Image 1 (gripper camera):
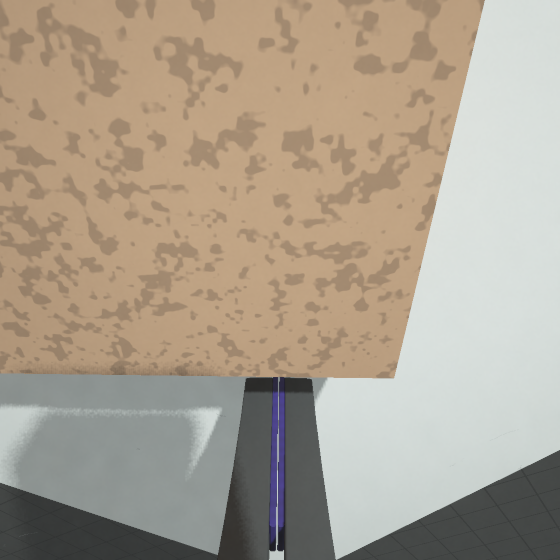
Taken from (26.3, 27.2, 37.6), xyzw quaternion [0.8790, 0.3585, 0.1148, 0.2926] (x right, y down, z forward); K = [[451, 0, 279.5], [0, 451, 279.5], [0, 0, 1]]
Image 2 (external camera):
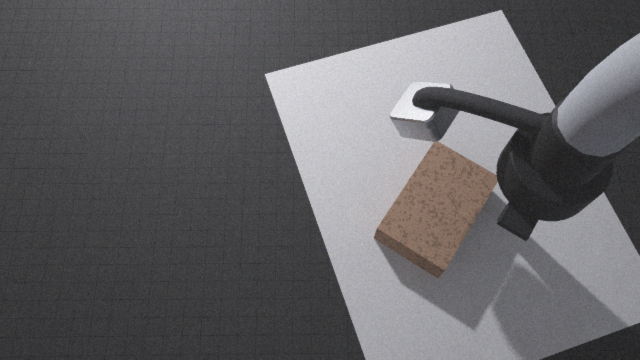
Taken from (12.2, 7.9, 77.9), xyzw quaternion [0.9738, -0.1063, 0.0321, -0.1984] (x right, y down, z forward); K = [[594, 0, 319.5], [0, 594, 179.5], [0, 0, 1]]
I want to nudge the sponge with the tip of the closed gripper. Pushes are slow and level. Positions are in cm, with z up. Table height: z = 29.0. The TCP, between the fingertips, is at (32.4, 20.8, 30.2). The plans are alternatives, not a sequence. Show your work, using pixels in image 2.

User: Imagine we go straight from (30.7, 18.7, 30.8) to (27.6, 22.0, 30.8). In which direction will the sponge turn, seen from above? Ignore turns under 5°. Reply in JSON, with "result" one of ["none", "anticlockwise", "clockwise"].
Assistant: Center of mass: (436, 207)
Path: (497, 241) to (449, 213)
The line of the push goes through the center of mass.
That leaves almost no lever to turn it.
Answer: {"result": "none"}

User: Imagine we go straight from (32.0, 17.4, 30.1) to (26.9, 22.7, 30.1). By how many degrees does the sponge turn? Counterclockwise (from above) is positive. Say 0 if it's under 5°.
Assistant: Center of mass: (436, 207)
Path: (513, 256) to (437, 210)
The line of the push goes through the center of mass.
That leaves almost no lever to turn it.
Answer: 0

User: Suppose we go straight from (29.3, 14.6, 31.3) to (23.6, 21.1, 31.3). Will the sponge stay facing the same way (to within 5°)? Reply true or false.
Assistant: Center of mass: (436, 207)
Path: (499, 292) to (408, 230)
Looking along the push, its line passes 3.5 cm left of the center of mass.
Pushing on the left turns it clockwise.
Answer: false

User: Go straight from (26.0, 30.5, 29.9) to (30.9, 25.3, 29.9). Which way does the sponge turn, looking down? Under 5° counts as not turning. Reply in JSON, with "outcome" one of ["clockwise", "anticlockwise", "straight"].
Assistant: Center of mass: (436, 207)
Path: (402, 134) to (471, 174)
Looking along the push, its line passes 4.7 cm left of the center of mass.
Pushing on the left turns it clockwise.
Answer: {"outcome": "clockwise"}

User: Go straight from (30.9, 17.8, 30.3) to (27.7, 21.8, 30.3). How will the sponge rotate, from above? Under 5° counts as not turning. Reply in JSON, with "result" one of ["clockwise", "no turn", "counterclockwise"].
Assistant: Center of mass: (436, 207)
Path: (500, 254) to (450, 217)
Looking along the push, its line passes 0.1 cm right of the center of mass.
That leaves almost no lever to turn it.
Answer: {"result": "no turn"}

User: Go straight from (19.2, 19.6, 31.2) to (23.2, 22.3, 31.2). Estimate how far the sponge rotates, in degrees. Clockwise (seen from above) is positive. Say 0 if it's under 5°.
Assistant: Center of mass: (436, 207)
Path: (360, 259) to (399, 218)
Looking along the push, its line passes 1.6 cm left of the center of mass.
Pushing on the left turns it clockwise.
Answer: 7
